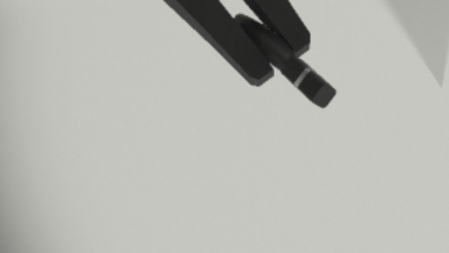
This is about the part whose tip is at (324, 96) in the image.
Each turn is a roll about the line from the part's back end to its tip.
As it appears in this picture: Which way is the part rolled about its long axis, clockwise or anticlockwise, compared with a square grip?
Anticlockwise
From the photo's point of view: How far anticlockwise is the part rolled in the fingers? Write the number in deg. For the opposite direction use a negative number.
+23
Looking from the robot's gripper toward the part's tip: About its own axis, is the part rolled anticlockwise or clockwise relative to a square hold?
Clockwise
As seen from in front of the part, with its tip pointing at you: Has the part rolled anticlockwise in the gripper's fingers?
Yes
